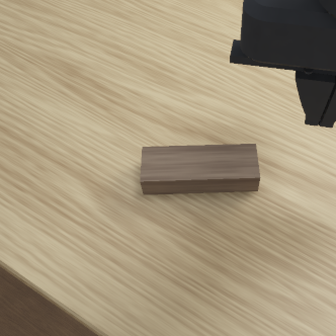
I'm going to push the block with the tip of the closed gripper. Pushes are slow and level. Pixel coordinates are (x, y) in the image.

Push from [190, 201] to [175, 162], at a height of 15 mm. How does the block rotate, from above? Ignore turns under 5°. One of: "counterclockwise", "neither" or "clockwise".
clockwise
